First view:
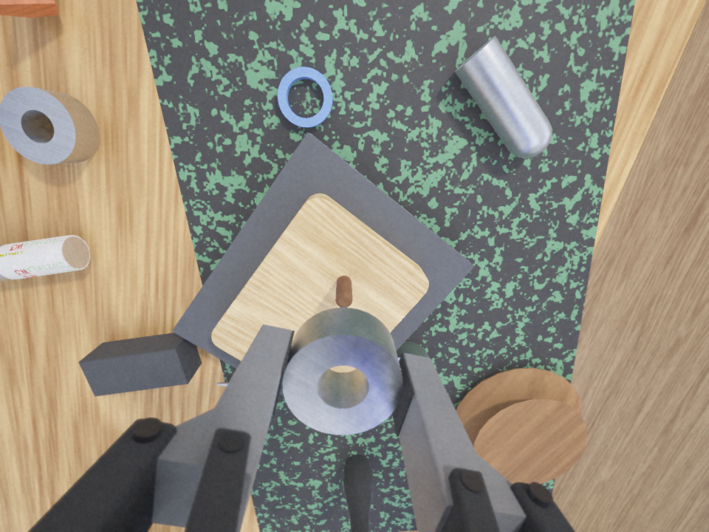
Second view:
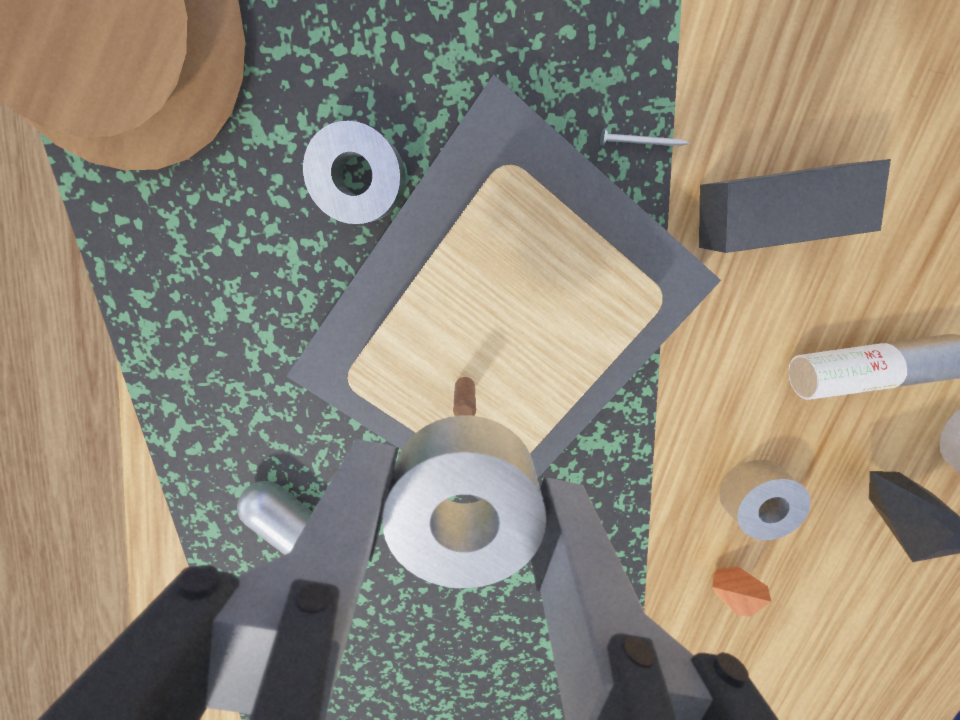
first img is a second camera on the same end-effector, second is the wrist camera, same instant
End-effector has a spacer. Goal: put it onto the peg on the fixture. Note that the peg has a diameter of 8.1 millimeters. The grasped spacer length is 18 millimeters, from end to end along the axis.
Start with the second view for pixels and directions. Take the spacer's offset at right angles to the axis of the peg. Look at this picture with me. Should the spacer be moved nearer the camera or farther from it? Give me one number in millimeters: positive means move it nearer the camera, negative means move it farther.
-0.8 mm
